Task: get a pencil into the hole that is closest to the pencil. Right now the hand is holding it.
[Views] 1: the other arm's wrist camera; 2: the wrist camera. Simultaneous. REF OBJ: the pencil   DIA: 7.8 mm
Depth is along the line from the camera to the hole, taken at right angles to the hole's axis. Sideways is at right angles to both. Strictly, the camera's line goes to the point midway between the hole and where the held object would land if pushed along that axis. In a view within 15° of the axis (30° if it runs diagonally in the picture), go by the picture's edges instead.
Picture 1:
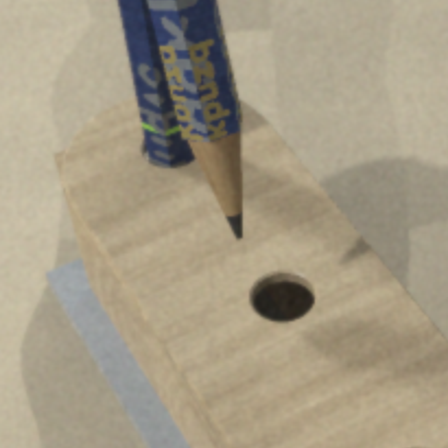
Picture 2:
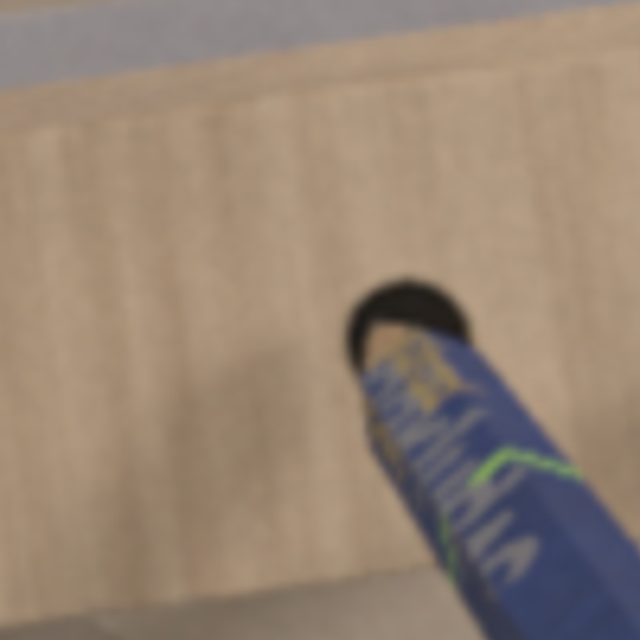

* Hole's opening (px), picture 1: (283, 295)
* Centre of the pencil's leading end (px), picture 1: (239, 237)
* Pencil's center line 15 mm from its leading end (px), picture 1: (212, 124)
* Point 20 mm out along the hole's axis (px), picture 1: (273, 186)
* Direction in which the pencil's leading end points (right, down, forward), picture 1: [0.15, 0.82, 0.56]
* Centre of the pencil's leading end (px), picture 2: (376, 329)
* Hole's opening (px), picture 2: (406, 346)
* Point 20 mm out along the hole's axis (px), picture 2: (347, 448)
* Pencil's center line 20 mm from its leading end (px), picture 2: (444, 426)
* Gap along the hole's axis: 12.9 mm
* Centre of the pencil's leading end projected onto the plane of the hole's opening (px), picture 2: (411, 271)
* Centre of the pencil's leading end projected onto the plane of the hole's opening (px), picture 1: (247, 305)
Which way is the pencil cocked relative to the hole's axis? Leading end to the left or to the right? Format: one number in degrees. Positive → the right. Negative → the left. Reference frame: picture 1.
6
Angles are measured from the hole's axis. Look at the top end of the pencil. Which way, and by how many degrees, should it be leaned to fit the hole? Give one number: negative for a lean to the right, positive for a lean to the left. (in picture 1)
-6°
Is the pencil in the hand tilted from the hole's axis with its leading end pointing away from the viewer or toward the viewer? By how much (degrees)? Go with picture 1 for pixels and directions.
20° toward
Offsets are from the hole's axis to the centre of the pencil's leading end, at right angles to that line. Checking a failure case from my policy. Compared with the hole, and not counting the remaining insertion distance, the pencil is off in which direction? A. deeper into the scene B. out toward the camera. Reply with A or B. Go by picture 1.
B
